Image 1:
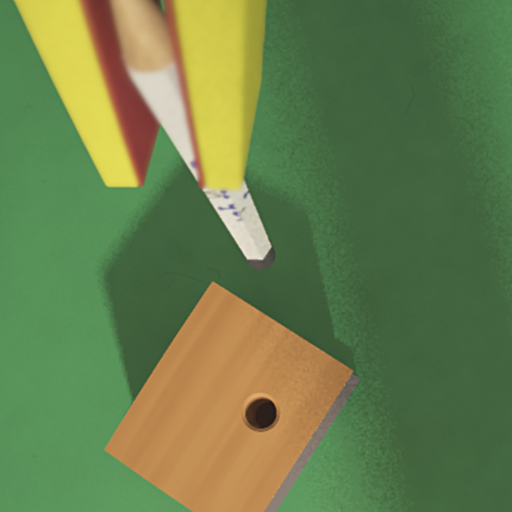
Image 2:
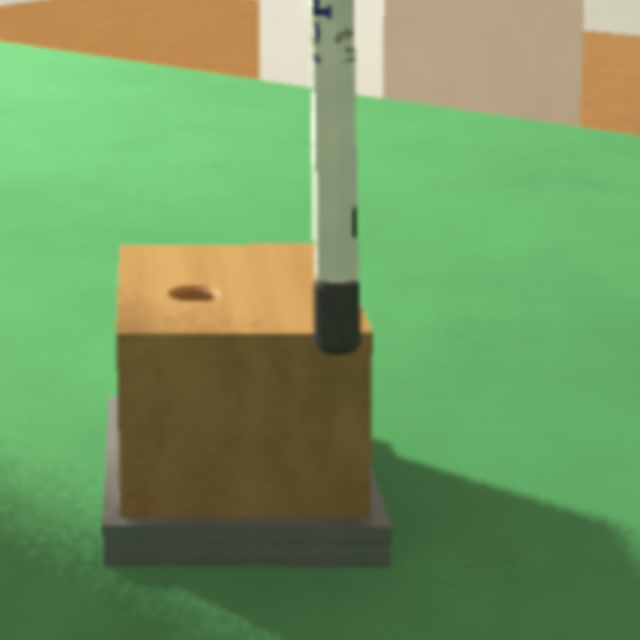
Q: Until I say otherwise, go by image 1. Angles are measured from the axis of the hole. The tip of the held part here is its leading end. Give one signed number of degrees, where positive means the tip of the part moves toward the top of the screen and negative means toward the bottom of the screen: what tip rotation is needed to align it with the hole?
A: -4

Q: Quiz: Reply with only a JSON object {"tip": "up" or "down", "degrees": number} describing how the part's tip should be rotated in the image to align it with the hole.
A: {"tip": "down", "degrees": 4}

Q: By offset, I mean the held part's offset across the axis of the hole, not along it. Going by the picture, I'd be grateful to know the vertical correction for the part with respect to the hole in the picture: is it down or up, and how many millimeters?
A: Down, 38 mm

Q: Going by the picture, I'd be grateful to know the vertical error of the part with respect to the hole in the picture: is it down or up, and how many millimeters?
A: Up, 38 mm

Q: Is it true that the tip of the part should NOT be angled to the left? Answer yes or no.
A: no

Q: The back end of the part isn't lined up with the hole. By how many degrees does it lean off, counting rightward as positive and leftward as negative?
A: -2°
